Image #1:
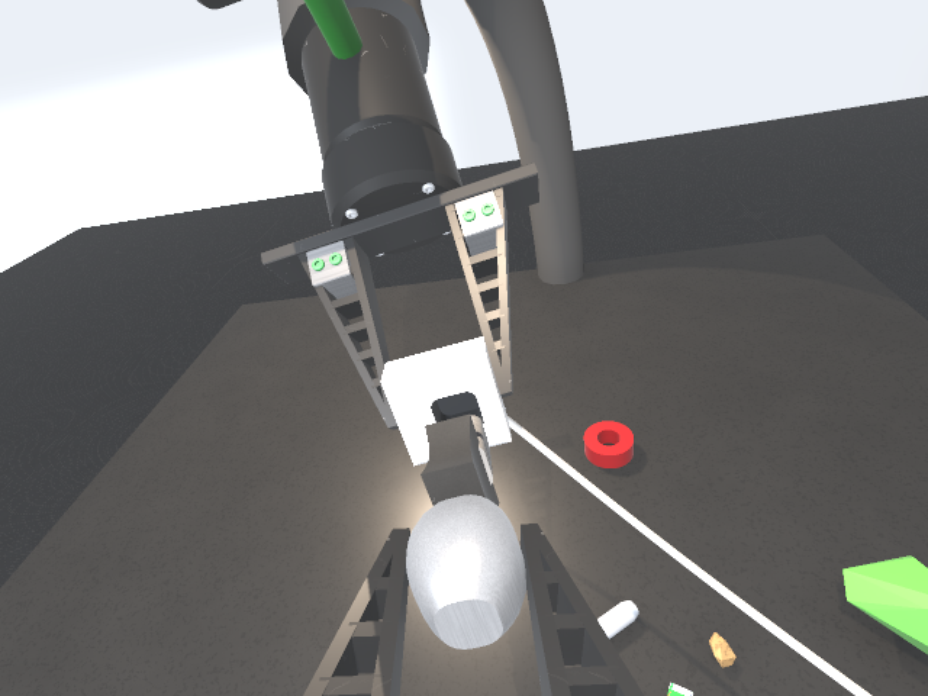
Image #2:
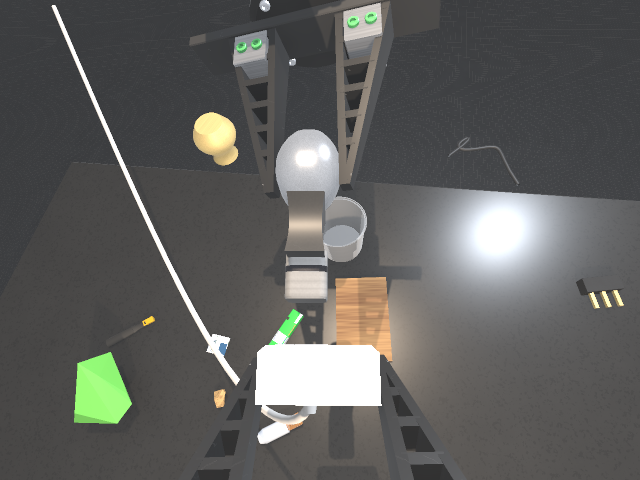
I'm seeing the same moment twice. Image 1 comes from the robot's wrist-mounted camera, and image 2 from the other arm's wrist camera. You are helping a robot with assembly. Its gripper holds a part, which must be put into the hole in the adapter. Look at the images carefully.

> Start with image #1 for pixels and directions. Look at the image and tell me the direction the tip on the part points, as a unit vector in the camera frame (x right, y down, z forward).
[-0.03, -0.43, 0.90]
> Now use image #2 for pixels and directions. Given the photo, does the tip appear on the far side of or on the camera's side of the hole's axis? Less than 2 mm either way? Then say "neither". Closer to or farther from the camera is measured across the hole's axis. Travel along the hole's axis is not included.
neither
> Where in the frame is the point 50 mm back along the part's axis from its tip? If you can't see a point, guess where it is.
(308, 188)
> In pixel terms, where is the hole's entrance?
(310, 344)
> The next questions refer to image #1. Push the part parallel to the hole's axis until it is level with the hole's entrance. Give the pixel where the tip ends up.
(461, 411)
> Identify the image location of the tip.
(462, 437)
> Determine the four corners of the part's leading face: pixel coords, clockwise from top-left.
(434, 424), (478, 413), (490, 449), (447, 460)
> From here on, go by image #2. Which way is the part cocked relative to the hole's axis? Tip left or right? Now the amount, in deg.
0°
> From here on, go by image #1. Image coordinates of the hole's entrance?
(457, 414)
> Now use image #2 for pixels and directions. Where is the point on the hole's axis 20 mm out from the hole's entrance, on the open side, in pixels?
(311, 294)
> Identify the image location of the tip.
(306, 300)
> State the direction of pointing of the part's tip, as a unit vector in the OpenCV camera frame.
[0.00, 0.96, -0.27]
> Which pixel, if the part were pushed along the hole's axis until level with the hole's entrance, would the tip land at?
(306, 344)
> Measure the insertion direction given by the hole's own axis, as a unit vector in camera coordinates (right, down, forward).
[0.00, 0.96, -0.26]
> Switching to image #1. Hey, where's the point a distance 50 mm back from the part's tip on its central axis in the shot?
(466, 543)
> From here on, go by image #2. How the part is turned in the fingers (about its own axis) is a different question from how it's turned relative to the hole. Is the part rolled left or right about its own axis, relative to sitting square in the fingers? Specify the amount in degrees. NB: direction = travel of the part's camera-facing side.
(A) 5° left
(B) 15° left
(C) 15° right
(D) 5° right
C
